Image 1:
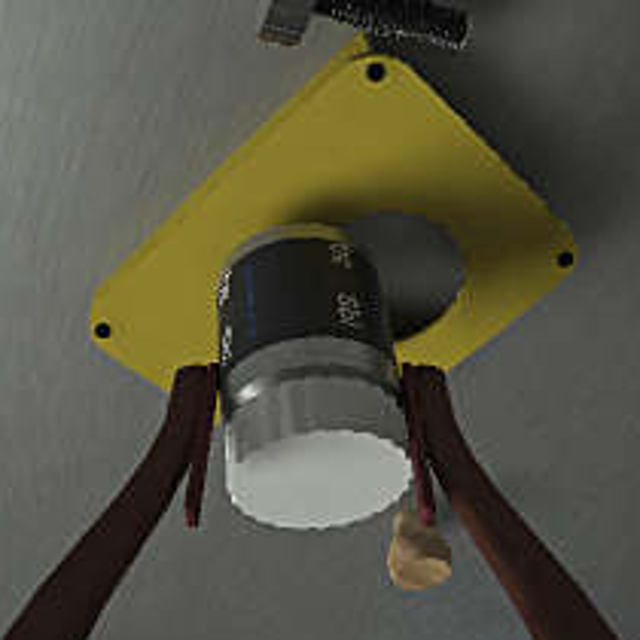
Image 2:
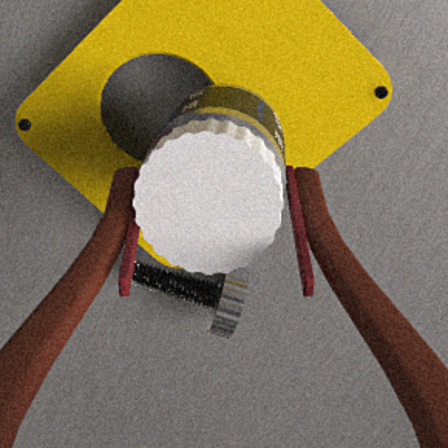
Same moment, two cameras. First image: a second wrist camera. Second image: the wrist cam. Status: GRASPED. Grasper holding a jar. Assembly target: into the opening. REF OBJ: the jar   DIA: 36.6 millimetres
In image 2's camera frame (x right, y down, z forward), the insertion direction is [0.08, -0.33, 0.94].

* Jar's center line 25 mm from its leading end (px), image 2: (218, 164)
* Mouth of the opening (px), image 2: (159, 113)
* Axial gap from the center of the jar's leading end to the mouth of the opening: 4 mm
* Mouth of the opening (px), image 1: (386, 285)
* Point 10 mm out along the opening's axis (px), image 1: (392, 310)
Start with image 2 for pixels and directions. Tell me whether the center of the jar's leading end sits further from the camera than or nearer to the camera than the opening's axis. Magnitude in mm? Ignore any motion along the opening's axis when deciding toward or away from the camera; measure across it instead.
0 mm
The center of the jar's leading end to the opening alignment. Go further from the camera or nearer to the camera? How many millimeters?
0 mm
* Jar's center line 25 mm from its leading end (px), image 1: (306, 362)
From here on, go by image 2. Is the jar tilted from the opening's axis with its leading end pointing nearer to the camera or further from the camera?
Further
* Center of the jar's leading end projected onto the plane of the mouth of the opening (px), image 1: (295, 267)
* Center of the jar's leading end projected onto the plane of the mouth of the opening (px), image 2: (226, 134)
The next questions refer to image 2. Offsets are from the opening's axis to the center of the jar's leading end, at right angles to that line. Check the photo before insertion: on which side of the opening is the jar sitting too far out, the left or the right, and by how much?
The right, 23 mm
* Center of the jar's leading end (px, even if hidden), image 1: (296, 278)
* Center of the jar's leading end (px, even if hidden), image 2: (225, 139)
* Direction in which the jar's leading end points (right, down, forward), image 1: [-0.09, -0.67, 0.74]
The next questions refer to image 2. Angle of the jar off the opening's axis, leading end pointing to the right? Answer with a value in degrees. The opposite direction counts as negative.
3
